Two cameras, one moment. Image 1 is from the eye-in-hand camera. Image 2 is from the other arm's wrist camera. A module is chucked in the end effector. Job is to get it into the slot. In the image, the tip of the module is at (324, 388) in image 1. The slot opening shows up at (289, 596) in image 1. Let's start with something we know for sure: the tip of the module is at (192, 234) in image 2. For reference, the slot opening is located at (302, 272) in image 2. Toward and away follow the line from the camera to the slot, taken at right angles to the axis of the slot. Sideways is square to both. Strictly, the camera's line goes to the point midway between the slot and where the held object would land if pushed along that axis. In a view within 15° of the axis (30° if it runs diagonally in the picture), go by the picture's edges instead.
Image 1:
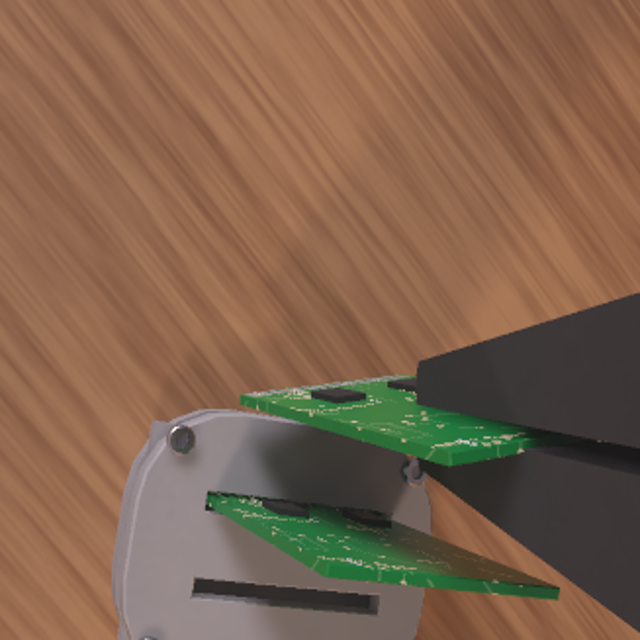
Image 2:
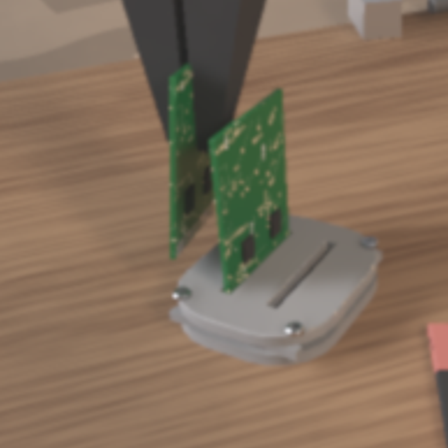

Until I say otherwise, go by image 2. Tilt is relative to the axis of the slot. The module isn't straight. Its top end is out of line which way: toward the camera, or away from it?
away
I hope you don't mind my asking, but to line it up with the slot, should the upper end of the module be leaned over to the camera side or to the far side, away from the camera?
Camera side
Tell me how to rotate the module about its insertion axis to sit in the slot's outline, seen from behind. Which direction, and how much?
Clockwise, 14 degrees
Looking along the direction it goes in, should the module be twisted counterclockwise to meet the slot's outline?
No.
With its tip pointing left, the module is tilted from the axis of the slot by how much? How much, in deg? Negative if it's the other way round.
7
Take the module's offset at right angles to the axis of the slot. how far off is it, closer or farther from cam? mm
farther, 19.0 mm
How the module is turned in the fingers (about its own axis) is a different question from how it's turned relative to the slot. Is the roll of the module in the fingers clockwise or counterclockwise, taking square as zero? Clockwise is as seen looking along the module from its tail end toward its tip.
Counterclockwise
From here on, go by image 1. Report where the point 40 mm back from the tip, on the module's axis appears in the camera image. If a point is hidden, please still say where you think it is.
(503, 427)
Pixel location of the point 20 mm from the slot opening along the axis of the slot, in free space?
(345, 637)
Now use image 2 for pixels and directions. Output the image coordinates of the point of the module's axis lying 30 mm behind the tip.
(194, 130)
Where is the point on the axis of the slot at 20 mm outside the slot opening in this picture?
(300, 206)
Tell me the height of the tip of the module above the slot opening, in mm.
2.2 mm
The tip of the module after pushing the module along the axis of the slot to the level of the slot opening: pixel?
(193, 241)
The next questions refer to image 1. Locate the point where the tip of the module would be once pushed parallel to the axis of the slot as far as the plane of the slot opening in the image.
(318, 387)
